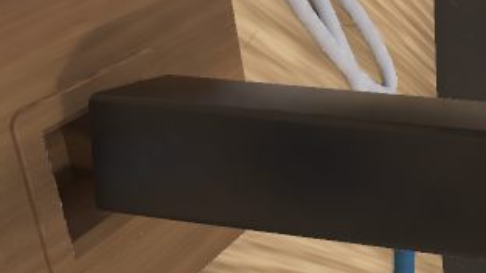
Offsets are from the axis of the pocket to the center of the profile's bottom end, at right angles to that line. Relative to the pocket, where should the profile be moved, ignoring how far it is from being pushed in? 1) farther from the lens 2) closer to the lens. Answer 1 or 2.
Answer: 1
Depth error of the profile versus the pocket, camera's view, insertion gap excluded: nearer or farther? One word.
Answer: nearer
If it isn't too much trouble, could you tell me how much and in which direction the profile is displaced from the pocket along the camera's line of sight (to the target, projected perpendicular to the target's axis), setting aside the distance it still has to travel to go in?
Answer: 3.5 mm toward the camera
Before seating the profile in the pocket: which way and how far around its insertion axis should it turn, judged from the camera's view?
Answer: counterclockwise 11.5°
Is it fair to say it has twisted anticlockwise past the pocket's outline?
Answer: No
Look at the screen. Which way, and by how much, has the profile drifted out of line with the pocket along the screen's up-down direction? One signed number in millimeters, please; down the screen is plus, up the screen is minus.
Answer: -4.7 mm
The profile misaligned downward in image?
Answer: No
